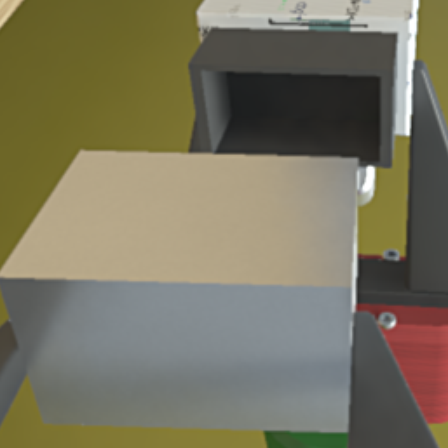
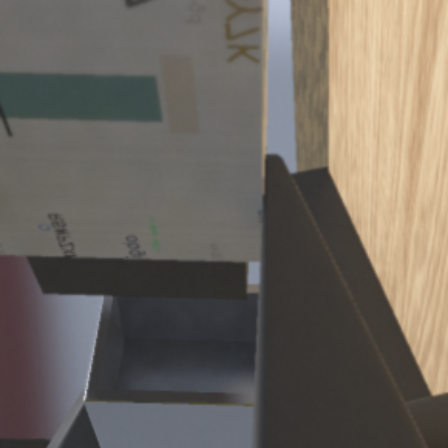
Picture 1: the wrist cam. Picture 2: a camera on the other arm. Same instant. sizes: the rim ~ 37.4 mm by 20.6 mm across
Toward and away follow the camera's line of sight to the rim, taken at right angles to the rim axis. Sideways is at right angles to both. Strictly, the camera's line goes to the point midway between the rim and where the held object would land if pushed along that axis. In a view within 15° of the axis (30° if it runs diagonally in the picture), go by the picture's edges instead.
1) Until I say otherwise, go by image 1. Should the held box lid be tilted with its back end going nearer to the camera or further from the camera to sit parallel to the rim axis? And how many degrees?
3 degrees further

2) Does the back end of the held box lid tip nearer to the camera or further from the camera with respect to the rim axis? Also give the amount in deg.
3 degrees nearer

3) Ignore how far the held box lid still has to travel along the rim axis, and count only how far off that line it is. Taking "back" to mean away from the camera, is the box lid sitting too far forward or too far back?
too far back

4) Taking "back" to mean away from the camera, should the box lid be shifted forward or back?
forward

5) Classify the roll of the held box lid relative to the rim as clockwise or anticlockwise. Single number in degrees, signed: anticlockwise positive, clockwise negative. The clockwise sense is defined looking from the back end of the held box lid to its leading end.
-1

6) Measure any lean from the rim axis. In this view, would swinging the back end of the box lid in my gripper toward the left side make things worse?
No

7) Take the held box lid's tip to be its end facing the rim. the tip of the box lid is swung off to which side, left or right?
left

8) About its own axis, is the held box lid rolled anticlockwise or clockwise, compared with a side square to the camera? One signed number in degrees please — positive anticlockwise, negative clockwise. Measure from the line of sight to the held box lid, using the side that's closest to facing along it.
18

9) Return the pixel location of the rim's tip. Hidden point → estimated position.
[293, 117]

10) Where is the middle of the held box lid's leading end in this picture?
[226, 223]

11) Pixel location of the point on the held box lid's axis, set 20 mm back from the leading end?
[203, 301]

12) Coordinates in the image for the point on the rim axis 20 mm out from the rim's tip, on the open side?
[274, 174]

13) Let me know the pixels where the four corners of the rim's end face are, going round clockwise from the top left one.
[187, 63], [393, 70], [391, 168], [202, 161]

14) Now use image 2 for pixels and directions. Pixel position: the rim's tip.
[153, 247]

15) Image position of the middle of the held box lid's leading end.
[197, 338]

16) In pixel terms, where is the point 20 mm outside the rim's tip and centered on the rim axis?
[163, 297]

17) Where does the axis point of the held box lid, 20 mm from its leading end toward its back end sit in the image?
[197, 373]

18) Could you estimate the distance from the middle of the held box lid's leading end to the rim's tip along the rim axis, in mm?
26.1

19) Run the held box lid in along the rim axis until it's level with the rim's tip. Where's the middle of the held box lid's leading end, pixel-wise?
[188, 277]

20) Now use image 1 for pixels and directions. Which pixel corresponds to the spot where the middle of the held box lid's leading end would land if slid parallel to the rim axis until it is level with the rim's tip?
[256, 144]

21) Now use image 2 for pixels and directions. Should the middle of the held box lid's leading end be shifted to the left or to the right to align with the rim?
Left

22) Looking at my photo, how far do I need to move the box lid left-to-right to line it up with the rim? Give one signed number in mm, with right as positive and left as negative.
-5.5 mm

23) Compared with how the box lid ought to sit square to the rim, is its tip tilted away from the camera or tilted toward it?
Toward it

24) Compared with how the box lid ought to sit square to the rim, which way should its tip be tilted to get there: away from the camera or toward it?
Away from the camera
